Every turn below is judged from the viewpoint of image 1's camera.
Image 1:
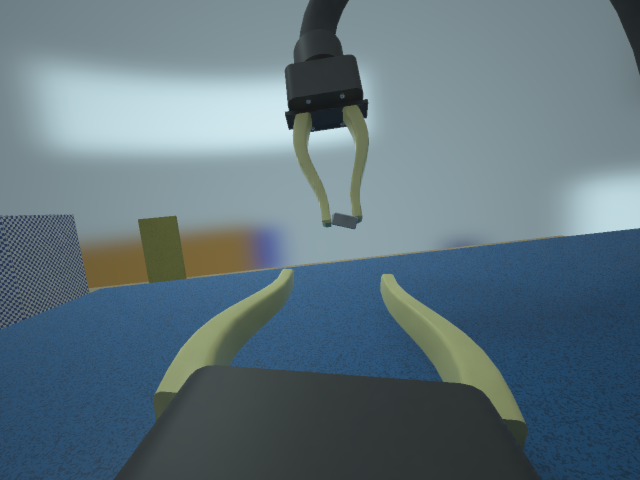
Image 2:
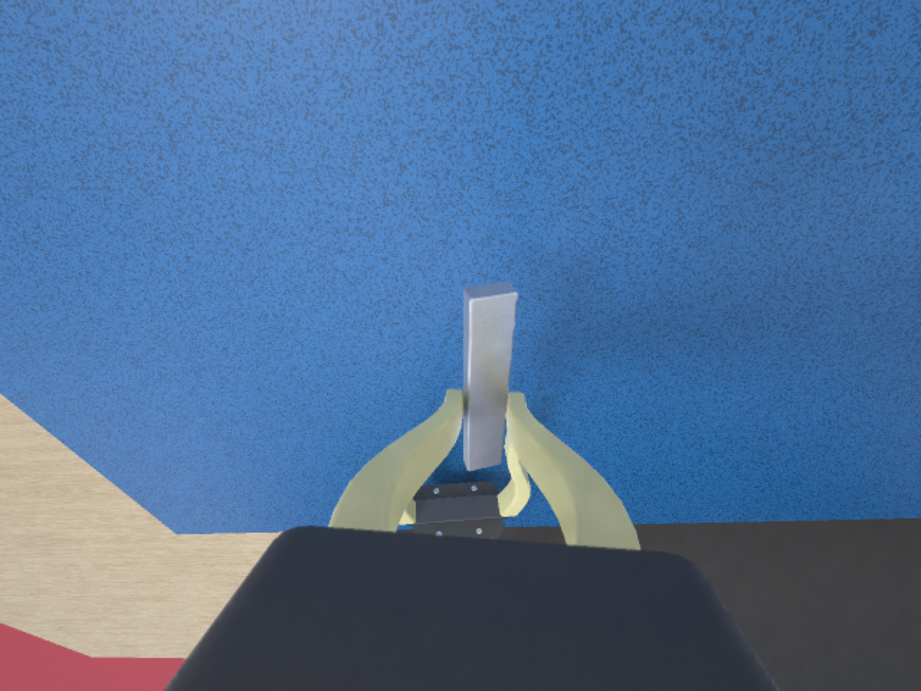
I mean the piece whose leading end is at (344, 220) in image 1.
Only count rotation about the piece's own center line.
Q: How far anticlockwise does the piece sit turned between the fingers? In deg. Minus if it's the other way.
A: -20
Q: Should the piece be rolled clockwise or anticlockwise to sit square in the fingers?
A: Anticlockwise
